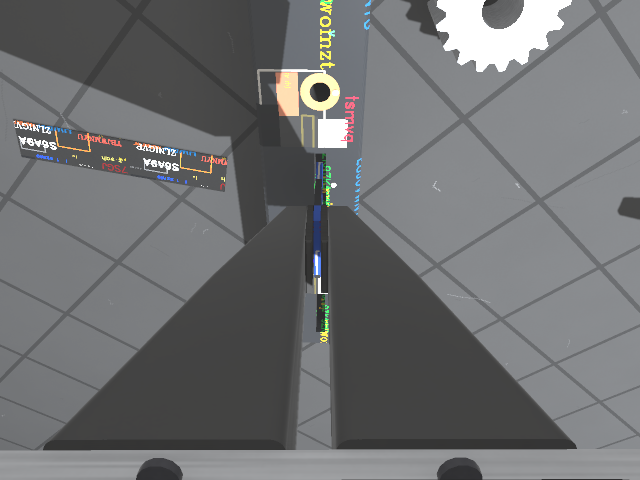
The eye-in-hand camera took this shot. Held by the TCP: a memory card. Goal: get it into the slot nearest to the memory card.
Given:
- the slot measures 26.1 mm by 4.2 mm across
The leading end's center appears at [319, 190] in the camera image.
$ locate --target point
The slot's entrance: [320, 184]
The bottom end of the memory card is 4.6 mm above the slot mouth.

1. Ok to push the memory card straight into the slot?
Yes. It's lined up and straight, so guide it straight in.
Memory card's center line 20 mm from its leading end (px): [318, 226]
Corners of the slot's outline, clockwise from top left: [314, 153], [326, 153], [325, 212], [314, 212]
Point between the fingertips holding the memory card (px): [317, 228]
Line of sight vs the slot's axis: 35 degrees
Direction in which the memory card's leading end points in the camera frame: [0.02, -0.66, 0.75]
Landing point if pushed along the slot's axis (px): [320, 182]
